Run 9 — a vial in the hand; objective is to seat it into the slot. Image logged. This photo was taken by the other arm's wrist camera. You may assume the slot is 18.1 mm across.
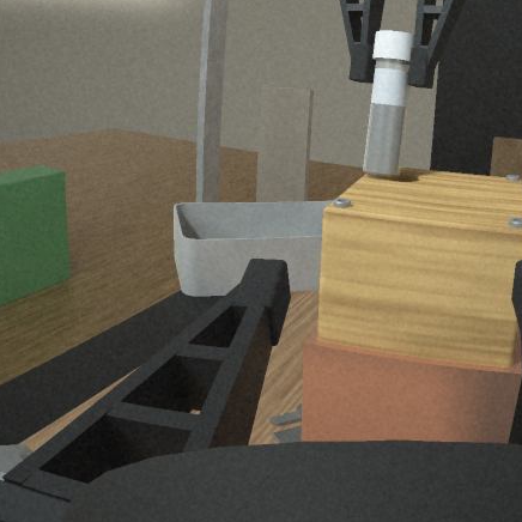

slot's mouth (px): [399, 176]
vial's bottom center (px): [381, 174]
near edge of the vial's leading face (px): [380, 175]
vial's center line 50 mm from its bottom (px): [395, 58]
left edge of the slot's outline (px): [378, 175]
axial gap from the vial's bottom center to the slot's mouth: 1 mm
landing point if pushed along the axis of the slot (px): [381, 176]
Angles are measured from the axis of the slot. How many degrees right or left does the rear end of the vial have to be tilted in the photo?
2° left.
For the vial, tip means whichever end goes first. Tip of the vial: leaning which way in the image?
Left
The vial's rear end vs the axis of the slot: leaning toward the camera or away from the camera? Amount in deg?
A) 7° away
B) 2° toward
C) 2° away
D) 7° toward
A
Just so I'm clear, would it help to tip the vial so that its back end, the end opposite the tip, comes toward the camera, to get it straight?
Yes
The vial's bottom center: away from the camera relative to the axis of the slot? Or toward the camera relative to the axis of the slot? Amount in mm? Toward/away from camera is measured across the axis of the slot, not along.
Hard to tell from this view: somewhere between 11 mm toward and 0 mm. A closer look or another angle would help.
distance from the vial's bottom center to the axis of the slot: 8 mm
